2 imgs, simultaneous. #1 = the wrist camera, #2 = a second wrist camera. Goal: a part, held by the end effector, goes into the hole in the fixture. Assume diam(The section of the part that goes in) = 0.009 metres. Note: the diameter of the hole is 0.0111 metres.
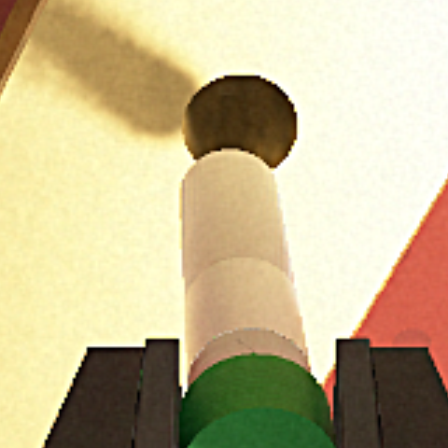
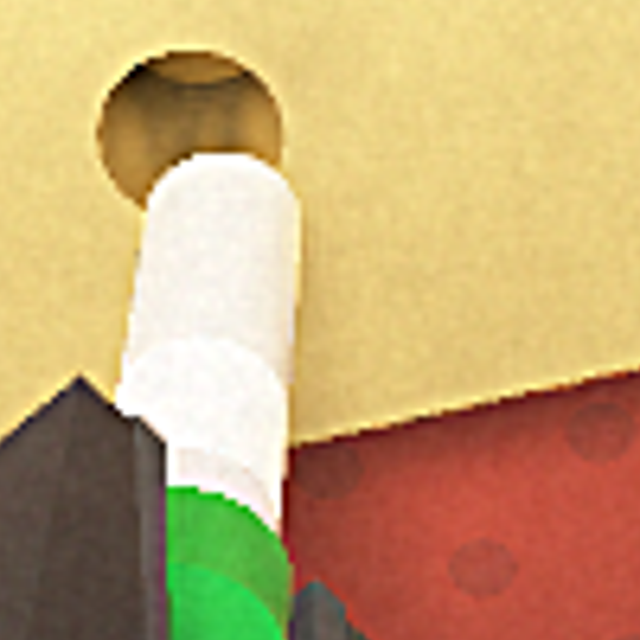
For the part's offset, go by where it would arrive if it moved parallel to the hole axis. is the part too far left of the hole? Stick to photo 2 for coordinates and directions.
no

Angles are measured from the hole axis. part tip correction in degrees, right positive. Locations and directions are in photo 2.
-2

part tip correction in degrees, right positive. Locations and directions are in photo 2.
-2
